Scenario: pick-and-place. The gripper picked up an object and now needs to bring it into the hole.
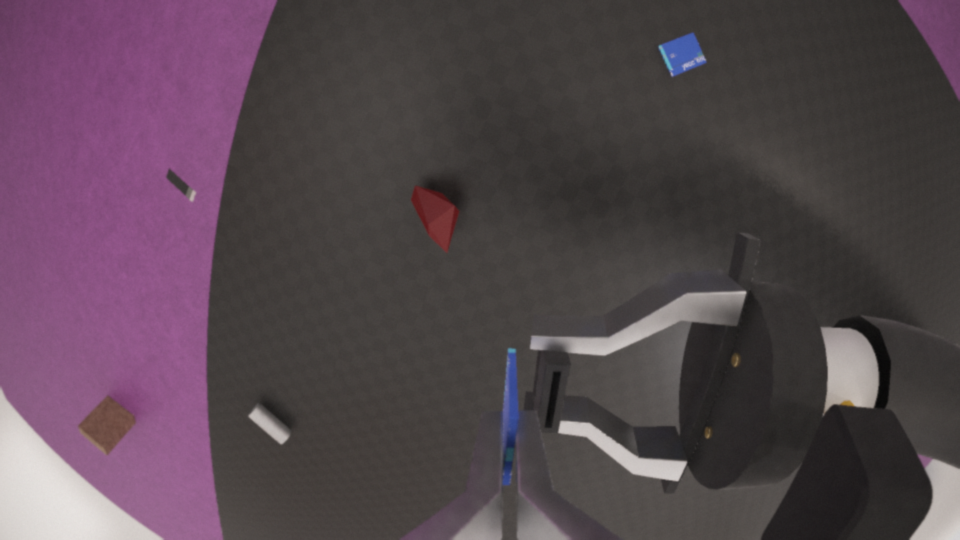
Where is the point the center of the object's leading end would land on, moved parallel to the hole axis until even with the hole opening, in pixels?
(508, 369)
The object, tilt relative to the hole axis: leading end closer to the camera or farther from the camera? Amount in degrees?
0 deg
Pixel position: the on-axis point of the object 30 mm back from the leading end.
(509, 448)
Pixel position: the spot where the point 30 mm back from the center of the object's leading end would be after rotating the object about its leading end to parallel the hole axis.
(509, 448)
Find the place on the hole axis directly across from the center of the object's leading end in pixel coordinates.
(554, 413)
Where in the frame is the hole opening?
(552, 401)
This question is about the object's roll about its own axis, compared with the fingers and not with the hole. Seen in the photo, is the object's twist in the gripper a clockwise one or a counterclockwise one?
It's a clockwise twist.
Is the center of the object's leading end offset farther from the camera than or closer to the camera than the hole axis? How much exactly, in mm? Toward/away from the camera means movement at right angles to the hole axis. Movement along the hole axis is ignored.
closer, 15.0 mm
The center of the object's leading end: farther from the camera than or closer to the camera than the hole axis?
closer
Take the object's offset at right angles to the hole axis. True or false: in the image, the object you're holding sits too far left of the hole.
True
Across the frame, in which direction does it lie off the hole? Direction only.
left
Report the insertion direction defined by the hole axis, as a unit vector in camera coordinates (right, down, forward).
[0.05, -0.32, 0.95]
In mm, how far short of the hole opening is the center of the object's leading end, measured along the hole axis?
6.9 mm
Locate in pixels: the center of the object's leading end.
(508, 381)
